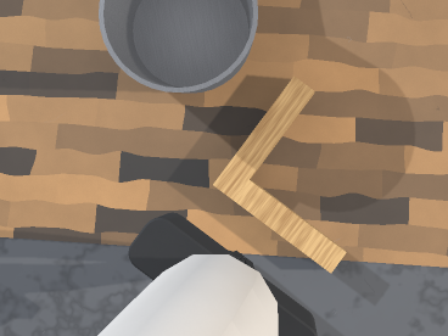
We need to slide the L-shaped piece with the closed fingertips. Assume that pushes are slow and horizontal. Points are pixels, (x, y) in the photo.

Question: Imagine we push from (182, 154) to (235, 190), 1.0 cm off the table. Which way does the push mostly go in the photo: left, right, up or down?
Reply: right

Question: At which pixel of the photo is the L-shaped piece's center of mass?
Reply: (276, 179)

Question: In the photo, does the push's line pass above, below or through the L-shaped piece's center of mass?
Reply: Below it

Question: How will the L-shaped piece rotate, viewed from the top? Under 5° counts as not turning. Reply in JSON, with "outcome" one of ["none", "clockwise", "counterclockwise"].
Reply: {"outcome": "counterclockwise"}
